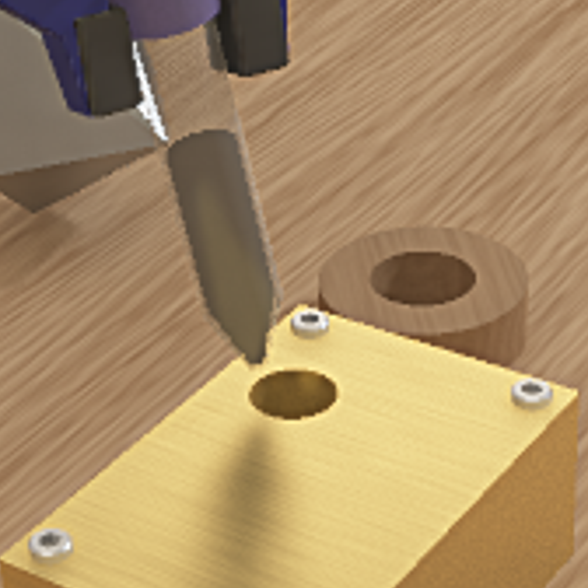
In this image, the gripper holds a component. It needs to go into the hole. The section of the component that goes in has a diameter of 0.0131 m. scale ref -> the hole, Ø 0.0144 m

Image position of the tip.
(257, 364)

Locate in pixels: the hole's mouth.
(293, 393)

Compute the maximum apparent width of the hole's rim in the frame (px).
90 px

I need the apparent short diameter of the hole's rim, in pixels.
50 px

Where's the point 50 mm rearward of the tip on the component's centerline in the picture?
(184, 82)

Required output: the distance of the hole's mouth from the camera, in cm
34.1 cm

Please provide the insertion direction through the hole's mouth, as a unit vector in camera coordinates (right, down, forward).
[0.08, 0.85, 0.52]

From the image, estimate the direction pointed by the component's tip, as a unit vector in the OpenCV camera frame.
[0.24, 0.85, 0.48]

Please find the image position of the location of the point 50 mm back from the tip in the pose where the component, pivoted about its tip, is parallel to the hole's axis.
(240, 80)

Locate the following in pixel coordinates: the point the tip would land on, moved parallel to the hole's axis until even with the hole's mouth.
(258, 395)

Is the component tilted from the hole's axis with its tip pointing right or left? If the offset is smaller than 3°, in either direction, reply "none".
right

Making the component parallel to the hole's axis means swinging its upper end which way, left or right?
right

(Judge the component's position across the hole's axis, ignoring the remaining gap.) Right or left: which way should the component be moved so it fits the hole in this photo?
right

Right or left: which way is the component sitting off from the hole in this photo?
left

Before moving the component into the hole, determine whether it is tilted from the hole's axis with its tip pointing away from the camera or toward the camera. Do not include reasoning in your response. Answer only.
toward
